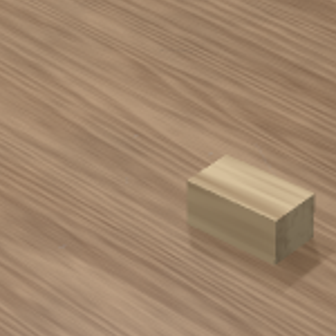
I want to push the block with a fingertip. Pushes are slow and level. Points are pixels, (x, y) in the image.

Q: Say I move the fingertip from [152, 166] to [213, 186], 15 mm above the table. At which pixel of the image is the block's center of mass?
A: [250, 208]

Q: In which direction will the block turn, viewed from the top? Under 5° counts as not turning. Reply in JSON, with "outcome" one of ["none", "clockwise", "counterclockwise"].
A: {"outcome": "none"}
